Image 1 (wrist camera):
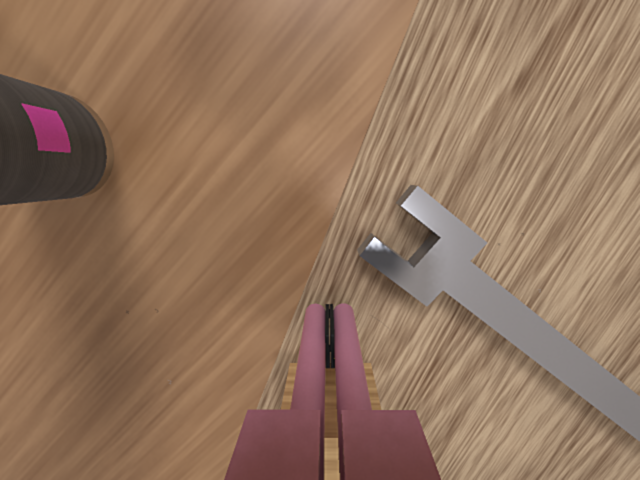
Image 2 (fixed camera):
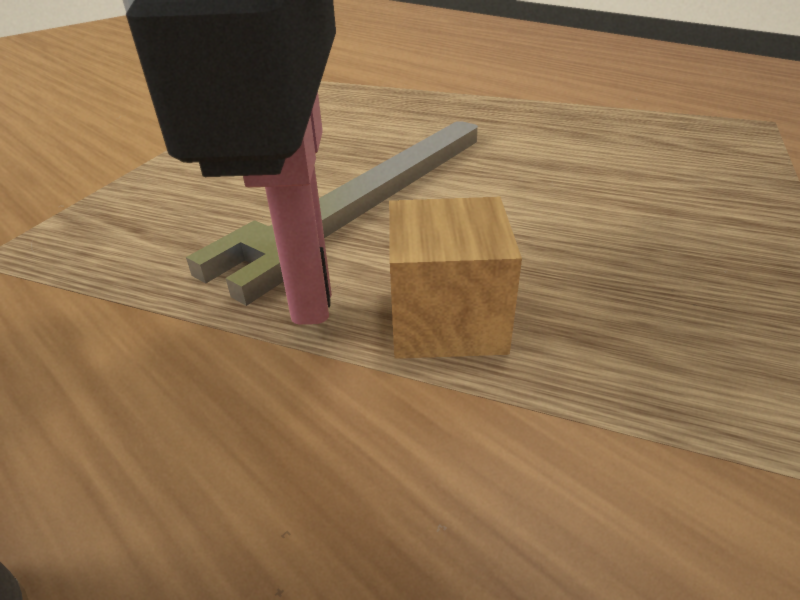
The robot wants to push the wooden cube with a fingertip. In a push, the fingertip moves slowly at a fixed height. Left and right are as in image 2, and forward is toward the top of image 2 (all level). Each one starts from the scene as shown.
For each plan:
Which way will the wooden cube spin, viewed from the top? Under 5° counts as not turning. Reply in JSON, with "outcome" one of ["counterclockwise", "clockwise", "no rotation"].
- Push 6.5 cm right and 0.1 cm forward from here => {"outcome": "no rotation"}
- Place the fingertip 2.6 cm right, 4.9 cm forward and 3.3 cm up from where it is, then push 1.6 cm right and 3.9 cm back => {"outcome": "counterclockwise"}
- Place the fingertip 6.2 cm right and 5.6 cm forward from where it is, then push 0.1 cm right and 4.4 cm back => {"outcome": "no rotation"}
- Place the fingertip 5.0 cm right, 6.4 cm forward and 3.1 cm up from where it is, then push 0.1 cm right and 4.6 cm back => {"outcome": "counterclockwise"}
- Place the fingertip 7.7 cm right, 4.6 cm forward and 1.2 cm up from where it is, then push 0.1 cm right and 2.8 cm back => {"outcome": "clockwise"}
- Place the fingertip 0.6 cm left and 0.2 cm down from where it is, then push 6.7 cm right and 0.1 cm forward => {"outcome": "no rotation"}
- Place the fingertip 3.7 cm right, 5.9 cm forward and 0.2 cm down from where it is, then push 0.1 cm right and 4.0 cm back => {"outcome": "counterclockwise"}
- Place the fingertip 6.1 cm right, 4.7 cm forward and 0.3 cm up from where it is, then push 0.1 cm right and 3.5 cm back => {"outcome": "no rotation"}
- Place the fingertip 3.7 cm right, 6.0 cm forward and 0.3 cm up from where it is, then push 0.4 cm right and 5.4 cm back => {"outcome": "counterclockwise"}
